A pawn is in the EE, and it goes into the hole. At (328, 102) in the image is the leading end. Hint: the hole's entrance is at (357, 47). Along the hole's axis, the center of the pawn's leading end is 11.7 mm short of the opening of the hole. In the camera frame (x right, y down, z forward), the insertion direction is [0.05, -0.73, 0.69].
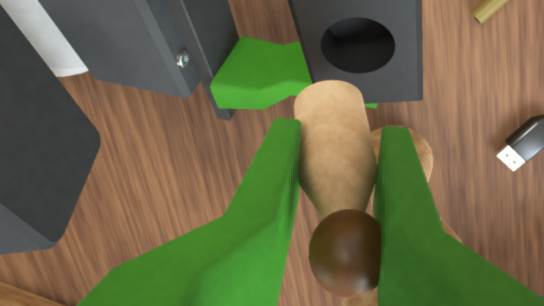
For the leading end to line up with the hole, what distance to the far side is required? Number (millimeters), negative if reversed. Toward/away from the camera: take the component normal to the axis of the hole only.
-8.0
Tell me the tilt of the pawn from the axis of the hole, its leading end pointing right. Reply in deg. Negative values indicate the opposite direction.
-11
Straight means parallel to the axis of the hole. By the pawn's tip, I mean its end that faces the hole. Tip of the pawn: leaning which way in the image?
Left
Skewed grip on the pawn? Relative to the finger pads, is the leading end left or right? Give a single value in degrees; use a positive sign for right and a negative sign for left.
-11
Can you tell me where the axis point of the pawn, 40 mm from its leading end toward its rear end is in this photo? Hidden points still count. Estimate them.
(353, 277)
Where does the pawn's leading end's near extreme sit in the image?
(329, 80)
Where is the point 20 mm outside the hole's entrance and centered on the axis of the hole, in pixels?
(354, 110)
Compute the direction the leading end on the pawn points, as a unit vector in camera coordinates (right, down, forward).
[-0.14, -0.72, 0.68]
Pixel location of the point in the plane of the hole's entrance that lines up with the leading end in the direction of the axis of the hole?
(332, 68)
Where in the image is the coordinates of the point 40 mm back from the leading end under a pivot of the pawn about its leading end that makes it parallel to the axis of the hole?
(309, 279)
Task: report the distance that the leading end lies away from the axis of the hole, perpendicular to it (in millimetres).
10.0 mm
